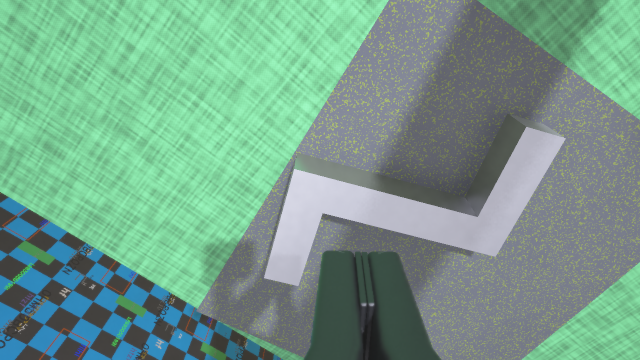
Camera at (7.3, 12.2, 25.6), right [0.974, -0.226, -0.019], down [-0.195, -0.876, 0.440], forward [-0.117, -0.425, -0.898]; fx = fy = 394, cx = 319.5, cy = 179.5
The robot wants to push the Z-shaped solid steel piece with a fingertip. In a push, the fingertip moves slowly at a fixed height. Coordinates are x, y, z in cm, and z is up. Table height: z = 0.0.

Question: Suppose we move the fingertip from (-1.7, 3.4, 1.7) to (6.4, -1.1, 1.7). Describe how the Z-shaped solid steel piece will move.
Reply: It slides along with almost no turn.
